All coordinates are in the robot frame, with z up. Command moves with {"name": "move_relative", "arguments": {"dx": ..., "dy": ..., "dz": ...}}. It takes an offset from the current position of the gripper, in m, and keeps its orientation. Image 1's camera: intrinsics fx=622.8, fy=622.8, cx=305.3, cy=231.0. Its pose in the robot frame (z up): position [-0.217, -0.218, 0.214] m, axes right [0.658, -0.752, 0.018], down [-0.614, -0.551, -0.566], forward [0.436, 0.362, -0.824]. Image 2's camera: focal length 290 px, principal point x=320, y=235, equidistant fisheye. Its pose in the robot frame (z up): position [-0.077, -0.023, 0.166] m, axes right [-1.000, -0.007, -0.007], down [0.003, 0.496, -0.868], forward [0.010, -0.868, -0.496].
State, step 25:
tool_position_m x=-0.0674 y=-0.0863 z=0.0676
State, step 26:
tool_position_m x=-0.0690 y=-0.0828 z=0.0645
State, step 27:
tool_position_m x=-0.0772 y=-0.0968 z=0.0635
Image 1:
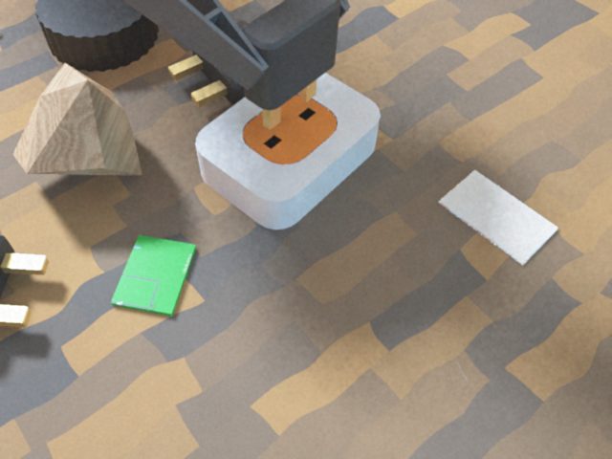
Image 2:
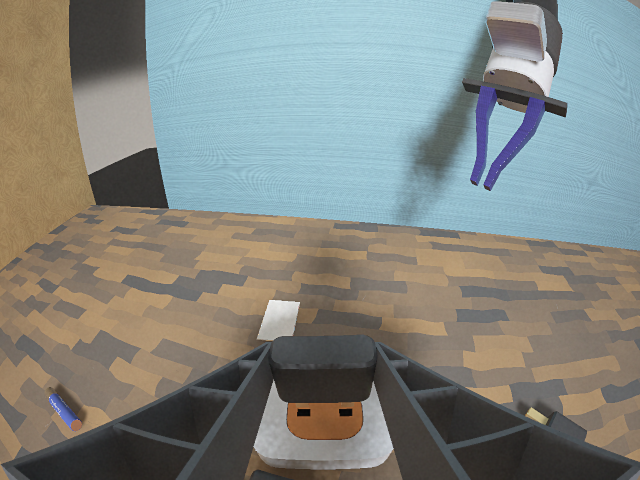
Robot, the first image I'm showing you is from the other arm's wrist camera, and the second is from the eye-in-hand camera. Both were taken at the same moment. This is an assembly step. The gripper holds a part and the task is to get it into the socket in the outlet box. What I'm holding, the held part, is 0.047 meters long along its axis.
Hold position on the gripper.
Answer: {"name": "move_relative", "arguments": {"dx": 0.0000, "dy": 0.0000, "dz": 0.0000}}
